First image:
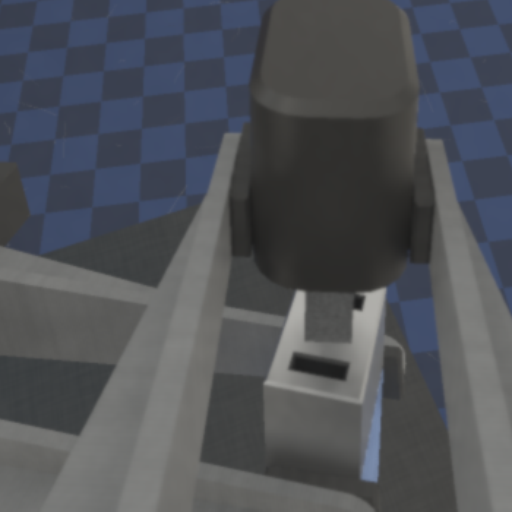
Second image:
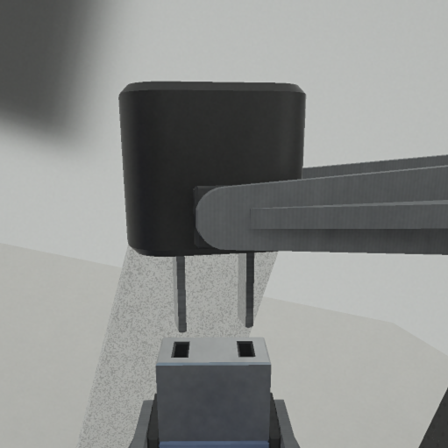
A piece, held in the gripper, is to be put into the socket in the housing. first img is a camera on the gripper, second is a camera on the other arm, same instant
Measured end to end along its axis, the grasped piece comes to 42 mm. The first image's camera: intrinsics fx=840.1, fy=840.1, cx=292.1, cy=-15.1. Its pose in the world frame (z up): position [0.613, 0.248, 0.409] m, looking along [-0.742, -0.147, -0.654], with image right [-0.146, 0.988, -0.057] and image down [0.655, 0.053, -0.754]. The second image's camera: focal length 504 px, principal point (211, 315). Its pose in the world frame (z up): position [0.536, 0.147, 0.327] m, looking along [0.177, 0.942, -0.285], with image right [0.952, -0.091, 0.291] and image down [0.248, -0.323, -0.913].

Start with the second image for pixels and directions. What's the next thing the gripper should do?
Twist the piece 11° clockwise, as seen from its tail end. Then slide it straight in.
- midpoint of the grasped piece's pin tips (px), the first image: (329, 304)
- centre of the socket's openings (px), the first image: (328, 330)
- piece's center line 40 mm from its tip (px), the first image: (334, 53)
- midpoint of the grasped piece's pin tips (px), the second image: (213, 325)
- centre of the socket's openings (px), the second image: (213, 349)
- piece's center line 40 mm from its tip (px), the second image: (211, 100)
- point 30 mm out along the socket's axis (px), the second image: (212, 191)
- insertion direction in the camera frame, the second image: [0.01, 0.95, 0.32]
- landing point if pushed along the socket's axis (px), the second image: (213, 349)
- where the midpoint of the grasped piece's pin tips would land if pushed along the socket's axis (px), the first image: (328, 330)
